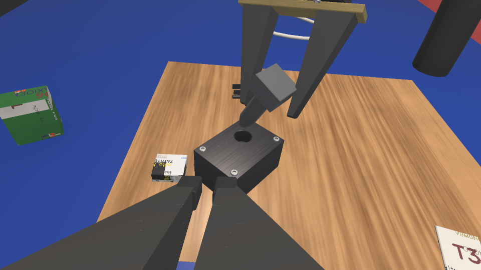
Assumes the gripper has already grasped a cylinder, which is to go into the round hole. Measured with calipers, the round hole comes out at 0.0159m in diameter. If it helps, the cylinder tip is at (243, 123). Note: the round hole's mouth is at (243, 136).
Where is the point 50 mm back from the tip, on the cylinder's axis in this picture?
(271, 89)

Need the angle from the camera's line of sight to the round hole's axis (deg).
48 degrees

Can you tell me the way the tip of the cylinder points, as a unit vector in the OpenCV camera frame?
[-0.40, 0.48, 0.78]

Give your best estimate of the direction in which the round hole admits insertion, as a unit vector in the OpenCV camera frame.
[-0.06, 0.74, 0.66]

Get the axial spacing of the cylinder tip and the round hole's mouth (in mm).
15.4 mm

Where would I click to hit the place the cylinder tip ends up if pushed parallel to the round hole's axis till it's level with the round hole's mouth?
(241, 136)

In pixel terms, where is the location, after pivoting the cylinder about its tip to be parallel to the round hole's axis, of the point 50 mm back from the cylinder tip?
(248, 73)

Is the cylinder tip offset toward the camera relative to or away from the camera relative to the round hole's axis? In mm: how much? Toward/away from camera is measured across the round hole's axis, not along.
Toward, 0.2 mm

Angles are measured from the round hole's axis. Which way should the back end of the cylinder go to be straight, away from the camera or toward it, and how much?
Away from the camera, 14 degrees.

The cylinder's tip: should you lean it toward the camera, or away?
toward

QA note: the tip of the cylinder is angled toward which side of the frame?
Left

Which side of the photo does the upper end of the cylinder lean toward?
The right.
